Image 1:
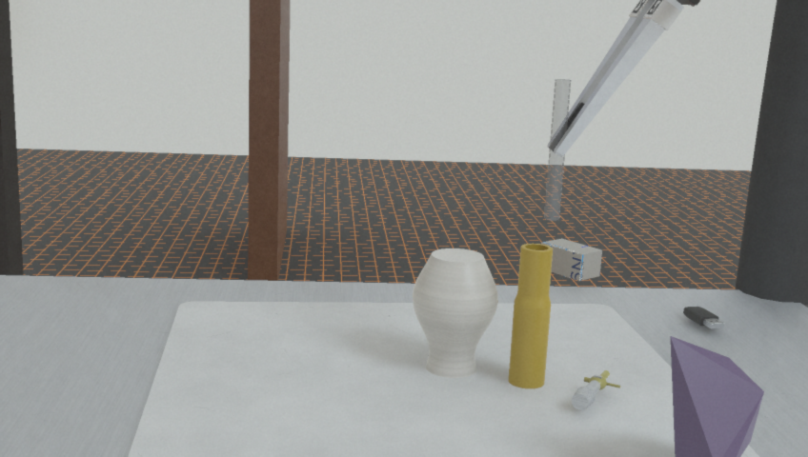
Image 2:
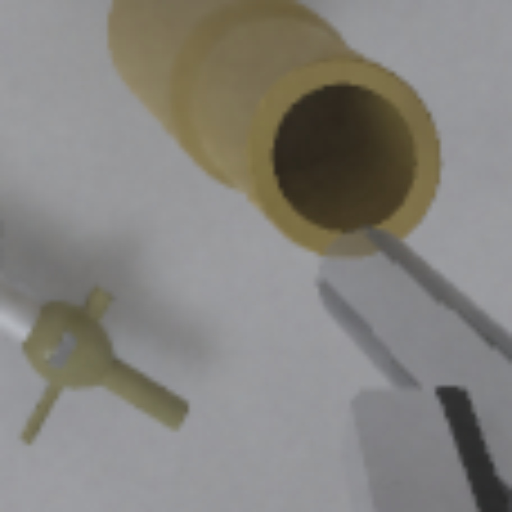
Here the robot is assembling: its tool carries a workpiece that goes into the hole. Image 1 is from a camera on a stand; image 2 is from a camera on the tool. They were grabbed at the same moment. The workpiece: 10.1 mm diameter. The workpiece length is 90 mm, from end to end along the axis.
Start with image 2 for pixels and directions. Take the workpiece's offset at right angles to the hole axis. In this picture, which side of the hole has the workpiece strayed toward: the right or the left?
It has strayed toward the left.
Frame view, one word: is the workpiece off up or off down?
down
